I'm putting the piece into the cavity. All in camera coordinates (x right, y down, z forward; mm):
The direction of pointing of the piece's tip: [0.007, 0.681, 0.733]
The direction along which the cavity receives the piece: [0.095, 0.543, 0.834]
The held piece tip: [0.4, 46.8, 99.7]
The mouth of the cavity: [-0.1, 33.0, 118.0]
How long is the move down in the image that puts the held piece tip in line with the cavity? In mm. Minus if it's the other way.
-21.5
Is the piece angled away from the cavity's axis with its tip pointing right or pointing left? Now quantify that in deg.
left, 5°
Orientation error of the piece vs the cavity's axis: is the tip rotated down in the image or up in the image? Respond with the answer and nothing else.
down
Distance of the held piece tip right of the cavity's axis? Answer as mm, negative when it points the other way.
1.3
